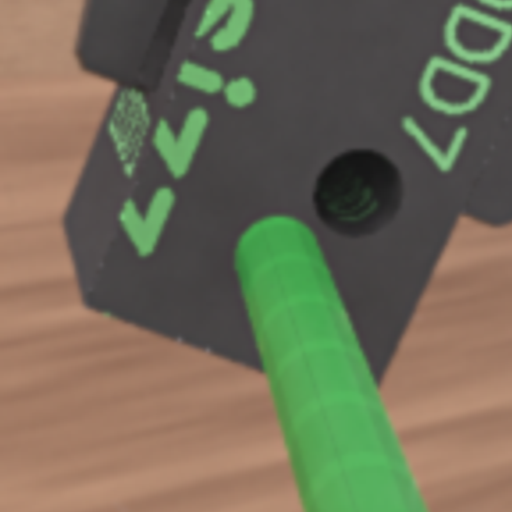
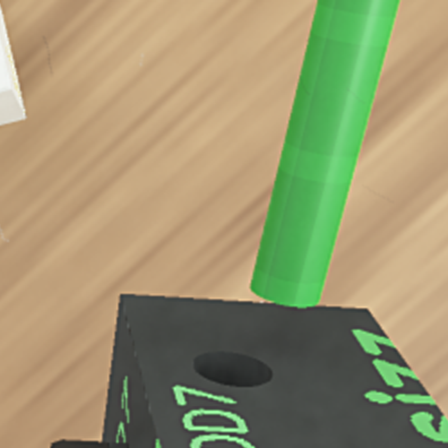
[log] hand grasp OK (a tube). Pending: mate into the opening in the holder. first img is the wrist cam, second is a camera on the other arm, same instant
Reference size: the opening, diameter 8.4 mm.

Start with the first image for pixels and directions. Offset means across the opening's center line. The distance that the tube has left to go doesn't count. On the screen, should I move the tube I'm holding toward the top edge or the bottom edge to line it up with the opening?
top
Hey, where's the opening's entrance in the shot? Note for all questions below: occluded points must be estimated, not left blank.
(358, 193)
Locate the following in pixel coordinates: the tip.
(277, 257)
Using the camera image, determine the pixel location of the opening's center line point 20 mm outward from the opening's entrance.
(399, 246)
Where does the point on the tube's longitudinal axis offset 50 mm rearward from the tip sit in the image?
(335, 428)
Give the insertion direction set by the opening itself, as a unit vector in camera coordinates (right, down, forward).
[0.01, -0.40, 0.92]
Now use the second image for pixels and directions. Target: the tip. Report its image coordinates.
(284, 293)
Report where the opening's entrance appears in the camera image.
(232, 368)
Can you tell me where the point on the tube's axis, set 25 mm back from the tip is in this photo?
(344, 54)
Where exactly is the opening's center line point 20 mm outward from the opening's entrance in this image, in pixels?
(266, 181)
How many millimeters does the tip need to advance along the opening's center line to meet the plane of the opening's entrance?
5.9 mm
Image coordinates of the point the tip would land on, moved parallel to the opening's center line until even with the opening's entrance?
(274, 343)
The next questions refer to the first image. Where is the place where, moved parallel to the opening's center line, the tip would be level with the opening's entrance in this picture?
(268, 242)
